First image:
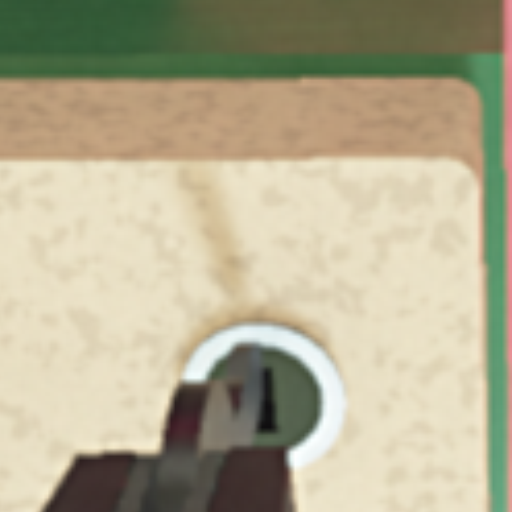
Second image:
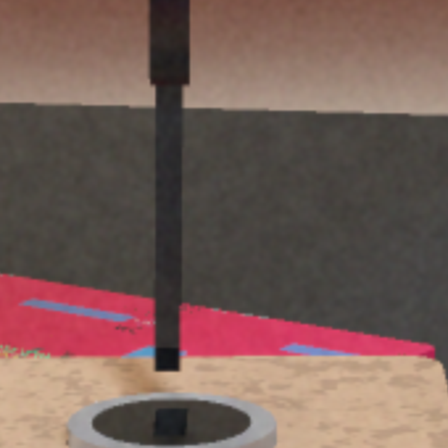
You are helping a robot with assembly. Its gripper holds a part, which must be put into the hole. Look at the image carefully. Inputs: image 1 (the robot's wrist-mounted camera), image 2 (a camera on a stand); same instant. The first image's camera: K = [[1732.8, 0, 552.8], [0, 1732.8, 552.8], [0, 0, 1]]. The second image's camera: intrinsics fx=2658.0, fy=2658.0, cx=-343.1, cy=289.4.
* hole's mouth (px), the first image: [263, 400]
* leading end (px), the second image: [167, 368]
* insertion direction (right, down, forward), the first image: [-0.03, -0.51, 0.86]

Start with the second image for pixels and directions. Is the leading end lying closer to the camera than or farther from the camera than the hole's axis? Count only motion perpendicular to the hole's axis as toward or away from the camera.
farther

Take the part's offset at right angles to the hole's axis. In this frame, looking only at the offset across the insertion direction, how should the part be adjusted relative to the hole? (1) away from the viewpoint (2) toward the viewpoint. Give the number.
2
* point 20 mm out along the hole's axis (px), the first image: [239, 487]

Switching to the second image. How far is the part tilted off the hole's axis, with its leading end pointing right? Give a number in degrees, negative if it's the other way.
-1

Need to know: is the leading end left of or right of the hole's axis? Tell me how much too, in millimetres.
left, 0.2 mm
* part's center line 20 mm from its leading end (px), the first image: [229, 436]
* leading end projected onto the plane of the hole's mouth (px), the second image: [168, 398]
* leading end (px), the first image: [250, 351]
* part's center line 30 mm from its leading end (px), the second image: [169, 32]
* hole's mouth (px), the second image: [170, 422]
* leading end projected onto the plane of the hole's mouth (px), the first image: [253, 341]
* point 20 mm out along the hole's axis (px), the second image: [166, 195]

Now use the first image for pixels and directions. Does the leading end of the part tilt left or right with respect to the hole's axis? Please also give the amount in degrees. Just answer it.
left, 1°

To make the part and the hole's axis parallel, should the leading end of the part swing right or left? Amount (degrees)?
right, 1°
